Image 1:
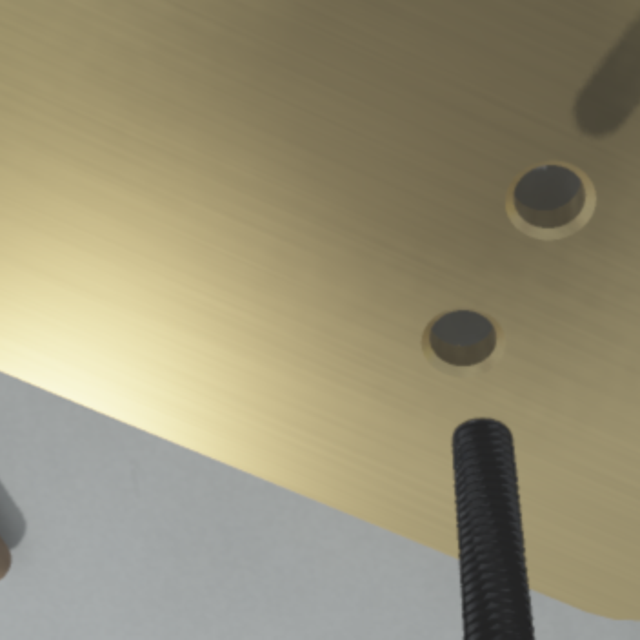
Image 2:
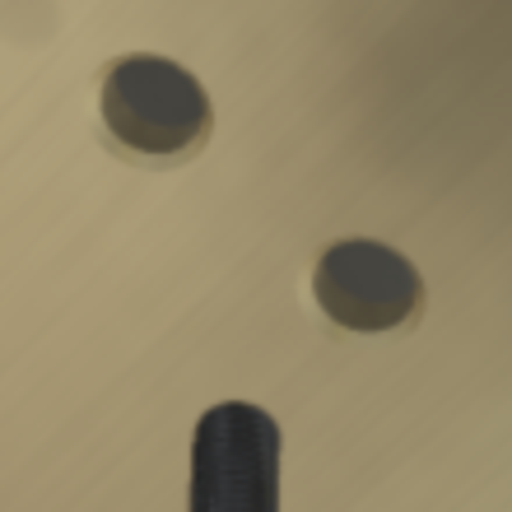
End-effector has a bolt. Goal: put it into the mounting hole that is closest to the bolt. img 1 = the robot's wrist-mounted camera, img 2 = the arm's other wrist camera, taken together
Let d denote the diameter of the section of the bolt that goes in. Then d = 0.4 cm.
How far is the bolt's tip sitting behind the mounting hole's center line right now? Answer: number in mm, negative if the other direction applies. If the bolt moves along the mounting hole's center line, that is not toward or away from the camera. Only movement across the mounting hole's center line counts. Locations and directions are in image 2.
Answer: -0.3
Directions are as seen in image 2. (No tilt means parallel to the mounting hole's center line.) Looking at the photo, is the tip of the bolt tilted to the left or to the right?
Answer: To the left.
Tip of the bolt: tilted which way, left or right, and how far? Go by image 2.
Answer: 12° to the left
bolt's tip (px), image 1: (481, 436)
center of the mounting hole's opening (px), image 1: (463, 343)
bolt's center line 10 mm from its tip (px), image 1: (493, 570)
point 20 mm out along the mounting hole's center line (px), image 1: (476, 522)
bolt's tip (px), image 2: (236, 434)
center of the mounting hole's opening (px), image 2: (361, 293)
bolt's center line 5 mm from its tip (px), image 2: (234, 501)
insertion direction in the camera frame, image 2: [0.24, -0.51, 0.83]
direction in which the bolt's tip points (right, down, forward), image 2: [0.04, -0.55, 0.84]
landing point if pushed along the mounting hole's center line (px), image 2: (306, 265)
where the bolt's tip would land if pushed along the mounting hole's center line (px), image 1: (471, 310)
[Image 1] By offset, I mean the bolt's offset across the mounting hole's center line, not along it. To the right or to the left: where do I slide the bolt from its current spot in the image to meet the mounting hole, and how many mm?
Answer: To the left, 0.8 mm
